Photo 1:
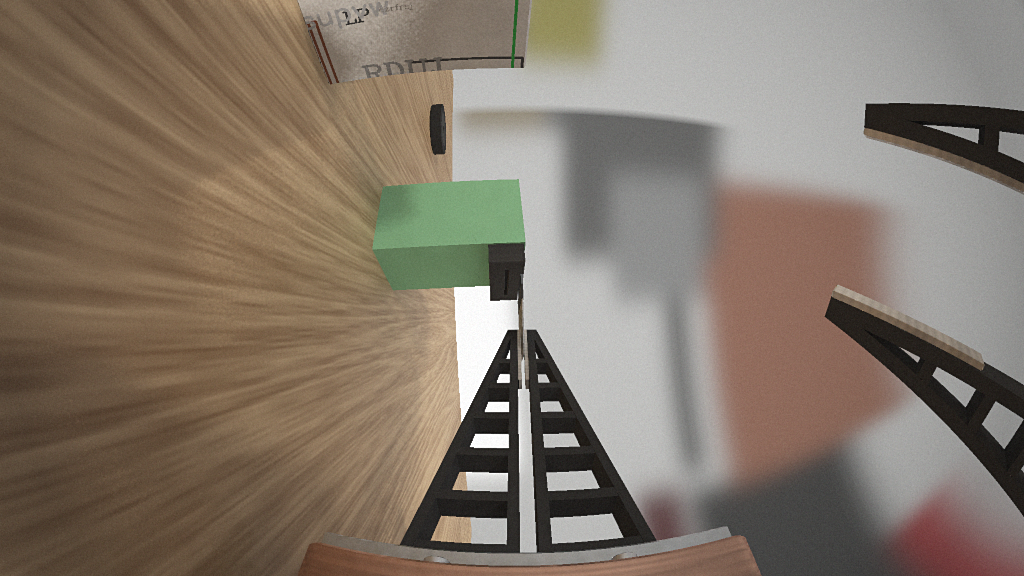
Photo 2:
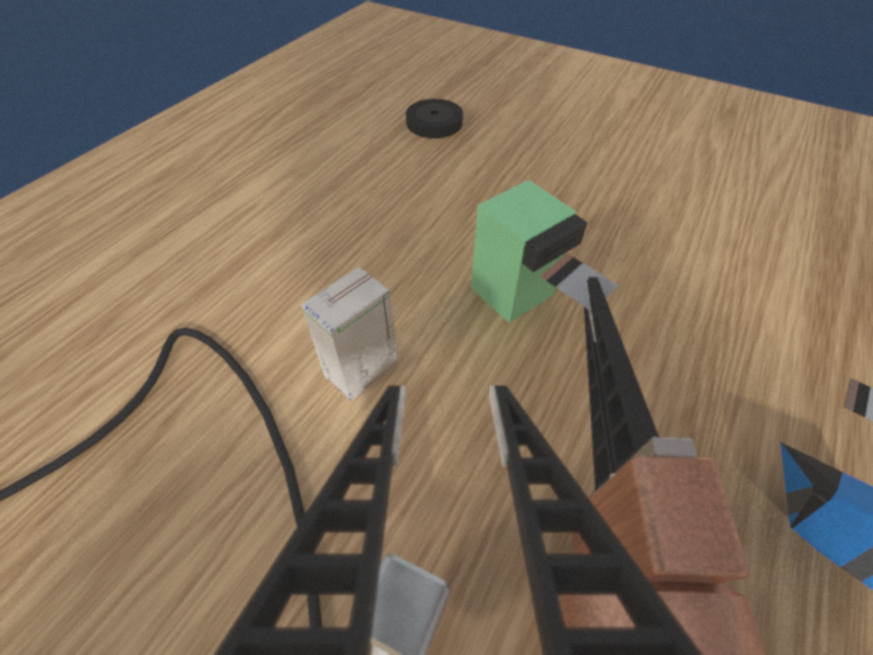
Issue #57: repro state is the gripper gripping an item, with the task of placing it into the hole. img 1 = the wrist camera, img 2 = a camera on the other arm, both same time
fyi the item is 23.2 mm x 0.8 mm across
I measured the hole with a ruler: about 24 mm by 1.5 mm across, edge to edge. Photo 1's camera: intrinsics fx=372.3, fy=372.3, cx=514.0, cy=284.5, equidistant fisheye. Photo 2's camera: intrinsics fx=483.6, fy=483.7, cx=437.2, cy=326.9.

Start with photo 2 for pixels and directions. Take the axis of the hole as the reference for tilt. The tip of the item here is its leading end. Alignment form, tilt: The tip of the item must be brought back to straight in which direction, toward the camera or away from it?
The tip must be brought back 7° away from the camera.
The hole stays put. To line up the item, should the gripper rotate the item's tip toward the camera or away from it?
Rotate the tip 7° away from the camera.
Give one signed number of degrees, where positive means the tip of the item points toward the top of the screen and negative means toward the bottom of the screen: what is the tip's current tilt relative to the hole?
-4
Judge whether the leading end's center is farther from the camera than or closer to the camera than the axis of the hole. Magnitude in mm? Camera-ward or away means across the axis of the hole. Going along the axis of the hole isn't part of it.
15.0 mm closer
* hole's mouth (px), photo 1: (506, 283)
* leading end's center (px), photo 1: (519, 284)
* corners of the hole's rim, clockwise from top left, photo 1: (505, 270), (508, 270), (507, 294), (504, 294)
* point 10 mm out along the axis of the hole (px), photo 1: (507, 302)
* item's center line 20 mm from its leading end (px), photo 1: (521, 331)
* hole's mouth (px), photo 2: (561, 247)
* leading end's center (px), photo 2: (553, 264)
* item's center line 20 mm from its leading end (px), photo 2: (586, 285)
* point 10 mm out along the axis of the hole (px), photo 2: (574, 257)
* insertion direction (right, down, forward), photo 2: [-0.61, -0.62, 0.49]
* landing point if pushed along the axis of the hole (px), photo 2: (540, 254)
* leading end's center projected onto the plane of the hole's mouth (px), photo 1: (518, 264)
